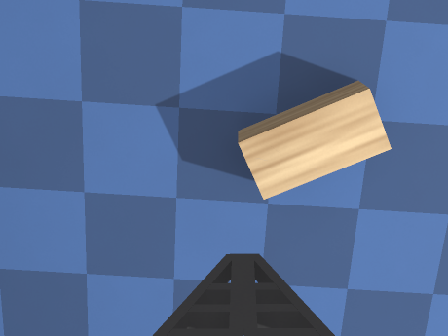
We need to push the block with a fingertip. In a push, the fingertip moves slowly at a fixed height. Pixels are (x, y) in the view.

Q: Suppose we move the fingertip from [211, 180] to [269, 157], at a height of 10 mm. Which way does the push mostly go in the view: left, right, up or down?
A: right

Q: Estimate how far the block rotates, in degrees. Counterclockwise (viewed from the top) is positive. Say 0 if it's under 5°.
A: 0
